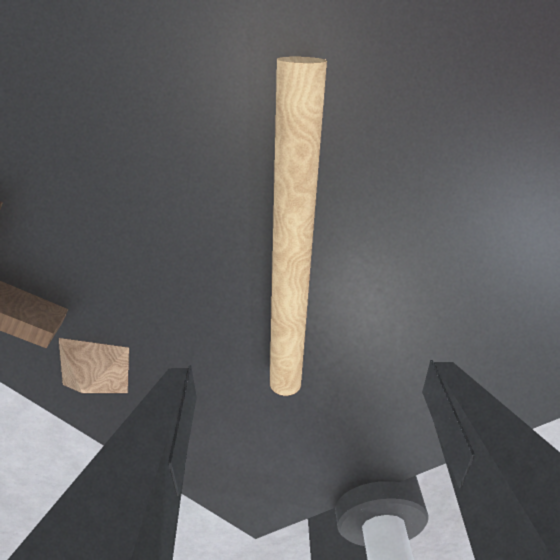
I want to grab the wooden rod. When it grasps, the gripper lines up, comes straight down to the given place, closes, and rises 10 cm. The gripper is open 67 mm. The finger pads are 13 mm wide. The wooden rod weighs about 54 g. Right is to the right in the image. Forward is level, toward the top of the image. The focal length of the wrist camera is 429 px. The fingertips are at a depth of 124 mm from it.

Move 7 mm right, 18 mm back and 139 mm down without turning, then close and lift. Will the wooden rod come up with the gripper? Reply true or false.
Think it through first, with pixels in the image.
Open fingertips: [243, 221] and [358, 219]
Their height above the table: 7 mm
Way in: clear.
The fingers overlap it by 16 mm from their tips.
Width at the pads: 23 mm
Once gripped, the pads press on it head-on.
Weight: about 54 g
Center of mass: [291, 259], 23 mm horizontally from the middle of where it's gripped
The pads can hold that.
Answer: true

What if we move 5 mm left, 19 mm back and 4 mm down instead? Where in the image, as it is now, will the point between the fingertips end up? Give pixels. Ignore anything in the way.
[290, 410]

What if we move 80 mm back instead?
[302, 521]

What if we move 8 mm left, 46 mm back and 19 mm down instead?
[280, 425]

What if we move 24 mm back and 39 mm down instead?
[299, 347]
